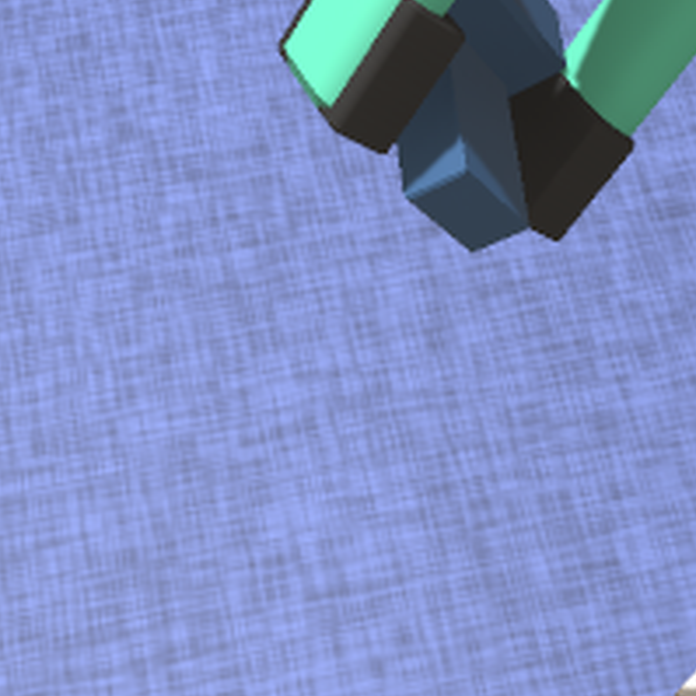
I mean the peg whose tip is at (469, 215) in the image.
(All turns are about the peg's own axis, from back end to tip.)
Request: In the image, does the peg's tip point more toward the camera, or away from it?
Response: Toward

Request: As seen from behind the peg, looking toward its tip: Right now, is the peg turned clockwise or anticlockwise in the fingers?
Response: Anticlockwise

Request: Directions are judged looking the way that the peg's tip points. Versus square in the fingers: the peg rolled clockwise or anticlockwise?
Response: Anticlockwise

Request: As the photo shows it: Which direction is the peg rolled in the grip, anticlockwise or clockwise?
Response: Clockwise
